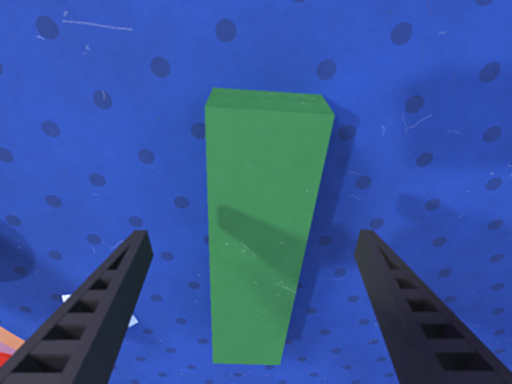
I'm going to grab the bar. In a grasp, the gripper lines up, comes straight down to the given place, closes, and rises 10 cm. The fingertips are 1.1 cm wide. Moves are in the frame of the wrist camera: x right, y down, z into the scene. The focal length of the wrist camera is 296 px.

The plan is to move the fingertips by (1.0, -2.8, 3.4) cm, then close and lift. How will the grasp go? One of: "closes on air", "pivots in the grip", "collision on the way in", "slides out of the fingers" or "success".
success

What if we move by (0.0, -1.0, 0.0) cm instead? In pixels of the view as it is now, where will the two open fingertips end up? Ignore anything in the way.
(150, 211) and (356, 211)

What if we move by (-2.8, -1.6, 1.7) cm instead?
(92, 191) and (266, 191)

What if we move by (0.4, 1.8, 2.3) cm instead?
(181, 278) and (346, 277)

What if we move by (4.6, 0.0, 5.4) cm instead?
(281, 224) and (412, 224)

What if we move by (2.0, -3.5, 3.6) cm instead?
(226, 147) and (375, 148)

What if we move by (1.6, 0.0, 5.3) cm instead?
(220, 224) and (351, 224)
